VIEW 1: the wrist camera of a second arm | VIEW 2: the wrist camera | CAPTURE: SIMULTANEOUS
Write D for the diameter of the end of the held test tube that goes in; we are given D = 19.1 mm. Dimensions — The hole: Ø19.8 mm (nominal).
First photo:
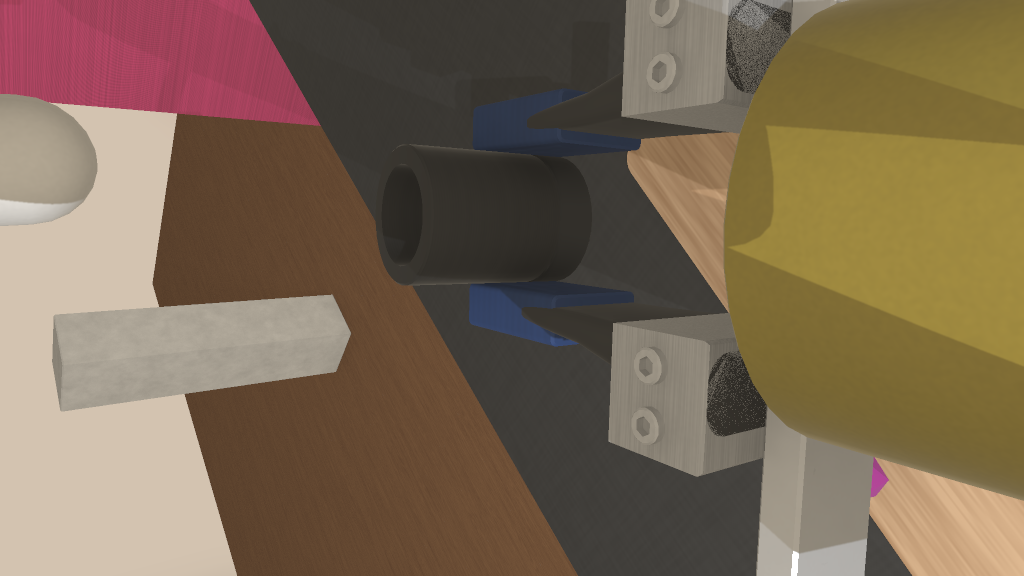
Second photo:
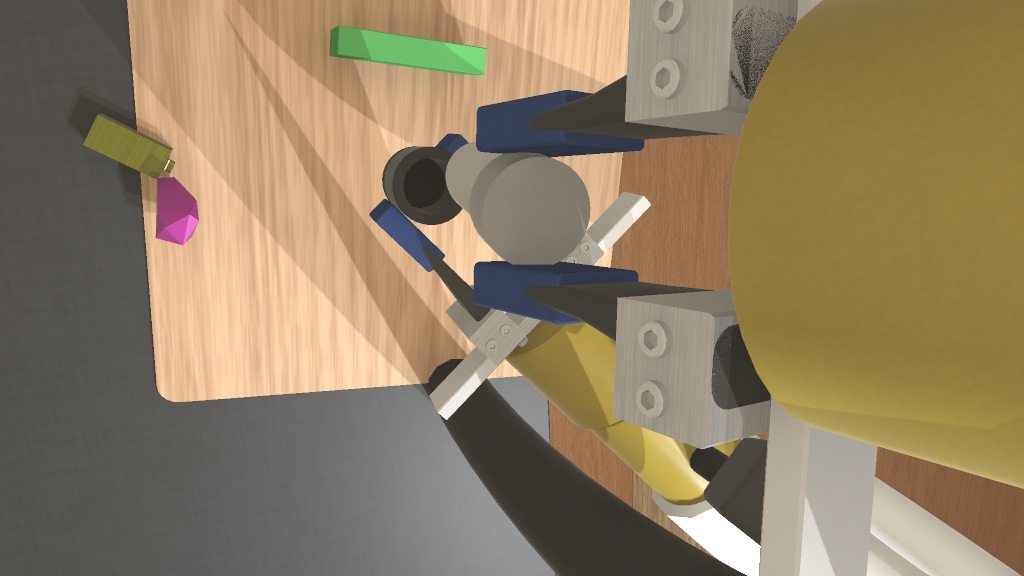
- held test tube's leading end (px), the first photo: (95, 160)
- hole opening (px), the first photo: (400, 215)
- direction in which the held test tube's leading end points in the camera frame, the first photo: [0.81, -0.11, 0.58]
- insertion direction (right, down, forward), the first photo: [0.84, -0.03, 0.54]
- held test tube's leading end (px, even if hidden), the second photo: (473, 172)
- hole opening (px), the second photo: (431, 186)
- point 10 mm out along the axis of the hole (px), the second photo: (436, 188)
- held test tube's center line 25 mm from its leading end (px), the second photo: (494, 185)
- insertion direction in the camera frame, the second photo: [-0.28, -0.19, 0.94]
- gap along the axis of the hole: 50.7 mm
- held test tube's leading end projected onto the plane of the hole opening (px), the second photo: (441, 166)
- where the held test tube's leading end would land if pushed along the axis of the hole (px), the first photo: (396, 177)
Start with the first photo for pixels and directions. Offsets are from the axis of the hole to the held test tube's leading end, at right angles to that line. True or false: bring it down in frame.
True
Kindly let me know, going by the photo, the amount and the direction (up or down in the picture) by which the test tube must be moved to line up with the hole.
Down, 7.3 mm
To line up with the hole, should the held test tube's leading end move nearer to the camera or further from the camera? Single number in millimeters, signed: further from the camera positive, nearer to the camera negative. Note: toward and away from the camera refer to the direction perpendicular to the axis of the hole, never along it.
-2.7
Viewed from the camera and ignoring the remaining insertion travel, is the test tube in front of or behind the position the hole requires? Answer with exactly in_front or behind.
behind
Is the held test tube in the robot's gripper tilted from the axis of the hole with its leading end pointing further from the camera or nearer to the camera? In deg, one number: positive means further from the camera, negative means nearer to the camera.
4
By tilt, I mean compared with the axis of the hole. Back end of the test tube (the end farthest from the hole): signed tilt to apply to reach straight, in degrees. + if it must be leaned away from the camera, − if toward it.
4°
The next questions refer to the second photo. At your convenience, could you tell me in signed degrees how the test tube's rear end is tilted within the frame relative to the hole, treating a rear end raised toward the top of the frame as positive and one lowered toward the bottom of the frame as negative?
-6°
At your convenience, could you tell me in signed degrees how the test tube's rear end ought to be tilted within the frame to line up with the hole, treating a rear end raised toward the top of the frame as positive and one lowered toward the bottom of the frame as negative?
+6°
